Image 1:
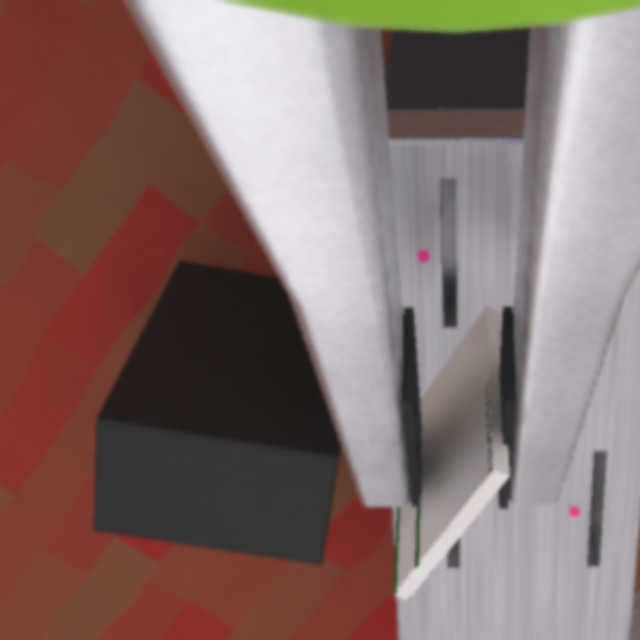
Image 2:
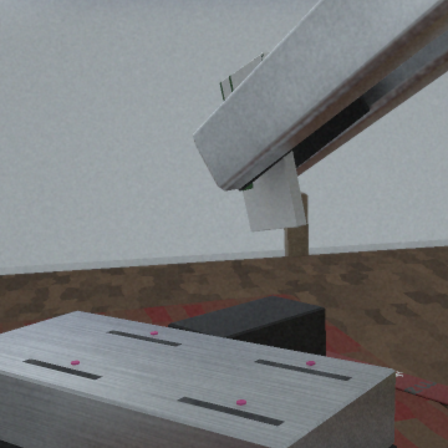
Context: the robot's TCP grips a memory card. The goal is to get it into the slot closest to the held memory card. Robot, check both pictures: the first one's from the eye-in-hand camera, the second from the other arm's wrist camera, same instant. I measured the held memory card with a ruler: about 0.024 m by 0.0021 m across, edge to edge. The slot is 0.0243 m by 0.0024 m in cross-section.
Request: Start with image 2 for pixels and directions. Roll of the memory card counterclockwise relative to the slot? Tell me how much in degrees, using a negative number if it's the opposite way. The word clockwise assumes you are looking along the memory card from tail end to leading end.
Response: -30
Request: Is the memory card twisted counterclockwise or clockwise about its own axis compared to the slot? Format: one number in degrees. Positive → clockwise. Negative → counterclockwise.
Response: 30
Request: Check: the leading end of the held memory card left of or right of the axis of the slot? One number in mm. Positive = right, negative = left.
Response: -4
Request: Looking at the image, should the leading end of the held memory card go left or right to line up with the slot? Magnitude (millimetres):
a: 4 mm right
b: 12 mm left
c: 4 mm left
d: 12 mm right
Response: a
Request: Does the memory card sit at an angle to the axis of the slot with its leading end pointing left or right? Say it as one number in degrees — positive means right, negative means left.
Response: 10
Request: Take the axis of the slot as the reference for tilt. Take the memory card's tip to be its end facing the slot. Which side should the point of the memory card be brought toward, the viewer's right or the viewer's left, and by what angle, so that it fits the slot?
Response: The viewer's left, 10°
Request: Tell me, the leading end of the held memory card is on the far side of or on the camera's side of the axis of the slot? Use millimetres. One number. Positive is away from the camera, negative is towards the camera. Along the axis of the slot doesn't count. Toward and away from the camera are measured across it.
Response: 3
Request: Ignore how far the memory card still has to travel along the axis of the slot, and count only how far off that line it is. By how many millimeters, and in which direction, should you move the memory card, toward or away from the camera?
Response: 3 mm toward the camera
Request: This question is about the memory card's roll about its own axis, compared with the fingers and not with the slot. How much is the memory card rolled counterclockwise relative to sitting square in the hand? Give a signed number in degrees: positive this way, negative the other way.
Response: -30
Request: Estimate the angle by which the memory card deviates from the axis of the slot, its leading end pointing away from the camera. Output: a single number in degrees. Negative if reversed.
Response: -7
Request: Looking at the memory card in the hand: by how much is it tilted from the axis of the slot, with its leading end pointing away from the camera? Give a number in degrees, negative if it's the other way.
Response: -7
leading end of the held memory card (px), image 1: [448, 371]
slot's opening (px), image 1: [449, 255]
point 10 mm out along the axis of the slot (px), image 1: [449, 279]
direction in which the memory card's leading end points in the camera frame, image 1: [-0.01, -0.70, 0.71]
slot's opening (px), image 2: [301, 369]
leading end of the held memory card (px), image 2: [277, 228]
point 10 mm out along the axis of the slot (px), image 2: [299, 325]
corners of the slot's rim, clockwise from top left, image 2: [253, 362], [259, 359], [352, 377], [347, 381]
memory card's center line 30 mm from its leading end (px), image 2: [246, 78]
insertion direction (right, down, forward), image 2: [0.02, 0.94, 0.34]
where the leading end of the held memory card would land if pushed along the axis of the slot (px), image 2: [282, 365]
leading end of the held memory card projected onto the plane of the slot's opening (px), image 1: [448, 286]
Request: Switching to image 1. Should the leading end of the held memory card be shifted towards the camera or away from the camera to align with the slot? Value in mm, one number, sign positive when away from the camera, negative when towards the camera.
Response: -5
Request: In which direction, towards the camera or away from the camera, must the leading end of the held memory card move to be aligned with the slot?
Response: towards
